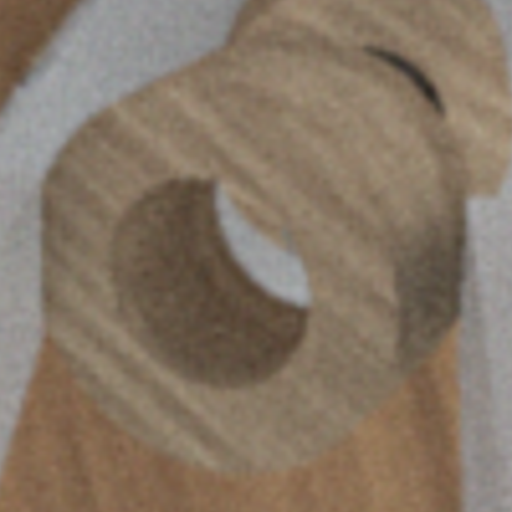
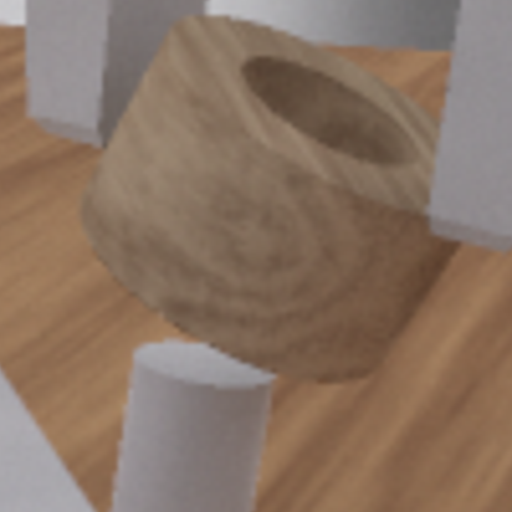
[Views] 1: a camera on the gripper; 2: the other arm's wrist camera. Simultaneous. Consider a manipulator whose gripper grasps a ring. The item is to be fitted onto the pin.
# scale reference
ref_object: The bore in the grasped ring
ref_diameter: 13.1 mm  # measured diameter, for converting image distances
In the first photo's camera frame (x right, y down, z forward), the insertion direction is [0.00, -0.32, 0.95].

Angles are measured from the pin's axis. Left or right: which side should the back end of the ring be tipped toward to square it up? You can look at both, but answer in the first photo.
Right
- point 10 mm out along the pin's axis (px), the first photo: [352, 273]
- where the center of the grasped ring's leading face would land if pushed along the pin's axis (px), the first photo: [313, 171]
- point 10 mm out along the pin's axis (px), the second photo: [225, 231]
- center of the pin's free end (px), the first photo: [356, 218]
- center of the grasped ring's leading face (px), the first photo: [308, 211]
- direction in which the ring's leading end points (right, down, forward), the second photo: [-0.39, 0.78, 0.49]
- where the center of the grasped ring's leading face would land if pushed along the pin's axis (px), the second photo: [214, 382]
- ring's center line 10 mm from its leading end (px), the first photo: [238, 262]
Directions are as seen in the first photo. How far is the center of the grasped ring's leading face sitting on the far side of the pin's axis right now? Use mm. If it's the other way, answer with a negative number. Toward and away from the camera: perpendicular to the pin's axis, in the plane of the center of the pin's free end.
-3
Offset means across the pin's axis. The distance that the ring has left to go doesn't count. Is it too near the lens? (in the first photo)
Yes
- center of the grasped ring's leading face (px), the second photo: [231, 276]
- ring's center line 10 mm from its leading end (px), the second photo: [300, 159]
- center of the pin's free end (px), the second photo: [204, 363]
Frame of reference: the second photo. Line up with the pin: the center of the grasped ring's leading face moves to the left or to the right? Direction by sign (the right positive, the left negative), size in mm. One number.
-1
